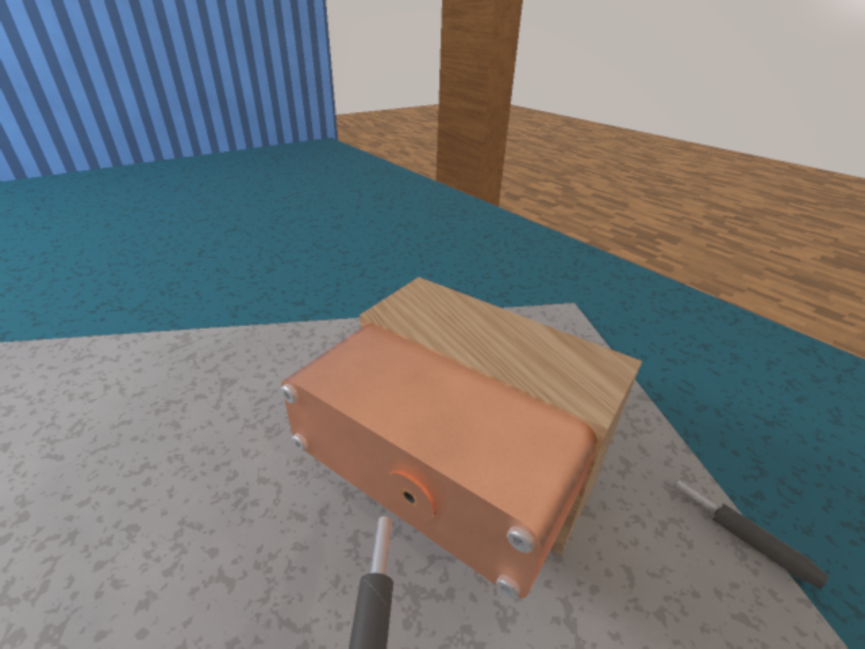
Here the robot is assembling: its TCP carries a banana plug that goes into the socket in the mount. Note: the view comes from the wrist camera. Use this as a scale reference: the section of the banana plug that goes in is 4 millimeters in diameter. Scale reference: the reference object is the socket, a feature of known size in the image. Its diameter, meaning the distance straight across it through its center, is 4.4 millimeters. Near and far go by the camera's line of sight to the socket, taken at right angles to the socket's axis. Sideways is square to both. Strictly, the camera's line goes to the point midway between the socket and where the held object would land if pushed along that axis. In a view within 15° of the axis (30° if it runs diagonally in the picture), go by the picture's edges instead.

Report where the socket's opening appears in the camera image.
(409, 497)

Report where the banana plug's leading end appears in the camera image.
(385, 518)

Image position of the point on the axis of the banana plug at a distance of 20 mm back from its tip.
(375, 590)

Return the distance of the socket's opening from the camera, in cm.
14.5 cm

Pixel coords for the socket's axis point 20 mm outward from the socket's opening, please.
(364, 550)

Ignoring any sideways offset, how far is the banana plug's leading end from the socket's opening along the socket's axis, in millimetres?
9.8 mm

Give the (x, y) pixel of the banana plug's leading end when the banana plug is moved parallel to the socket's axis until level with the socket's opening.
(406, 494)

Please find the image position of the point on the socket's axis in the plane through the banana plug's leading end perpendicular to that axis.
(388, 521)

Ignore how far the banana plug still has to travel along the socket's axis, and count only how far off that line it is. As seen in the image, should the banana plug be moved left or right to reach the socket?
Right

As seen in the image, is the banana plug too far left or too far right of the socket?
Too far left

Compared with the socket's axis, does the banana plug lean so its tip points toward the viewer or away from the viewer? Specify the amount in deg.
18° away

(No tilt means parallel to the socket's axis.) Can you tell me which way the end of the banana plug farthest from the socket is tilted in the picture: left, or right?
Right

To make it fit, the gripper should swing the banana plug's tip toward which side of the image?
Right
